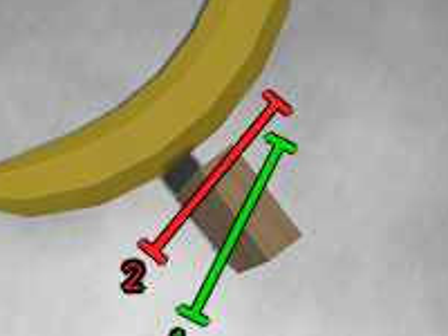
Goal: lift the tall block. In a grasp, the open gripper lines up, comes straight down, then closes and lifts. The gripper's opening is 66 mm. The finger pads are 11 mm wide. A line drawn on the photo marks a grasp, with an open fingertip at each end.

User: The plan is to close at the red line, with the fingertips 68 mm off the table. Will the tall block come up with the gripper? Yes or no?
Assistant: Yes
